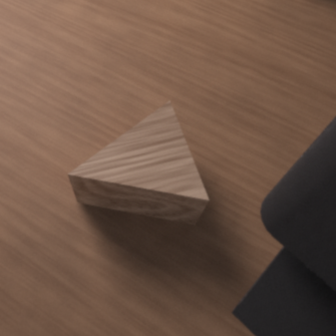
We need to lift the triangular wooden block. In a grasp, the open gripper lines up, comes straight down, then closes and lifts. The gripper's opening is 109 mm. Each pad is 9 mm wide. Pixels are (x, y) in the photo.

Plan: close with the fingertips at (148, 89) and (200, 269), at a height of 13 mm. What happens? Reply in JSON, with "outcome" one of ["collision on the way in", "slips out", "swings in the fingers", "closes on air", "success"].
{"outcome": "success"}
